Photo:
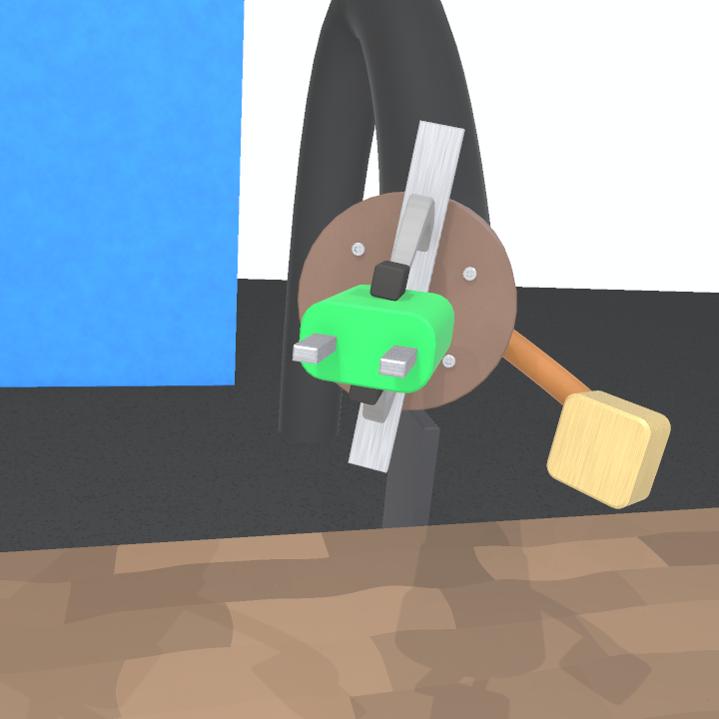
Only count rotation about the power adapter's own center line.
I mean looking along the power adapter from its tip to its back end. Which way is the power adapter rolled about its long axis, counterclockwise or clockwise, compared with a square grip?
Counterclockwise
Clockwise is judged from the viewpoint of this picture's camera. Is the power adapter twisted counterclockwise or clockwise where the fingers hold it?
Counterclockwise
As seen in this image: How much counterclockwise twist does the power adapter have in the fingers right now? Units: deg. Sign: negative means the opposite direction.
6
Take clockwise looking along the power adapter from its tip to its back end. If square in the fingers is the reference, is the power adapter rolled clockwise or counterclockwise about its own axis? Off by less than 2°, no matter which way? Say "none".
Counterclockwise
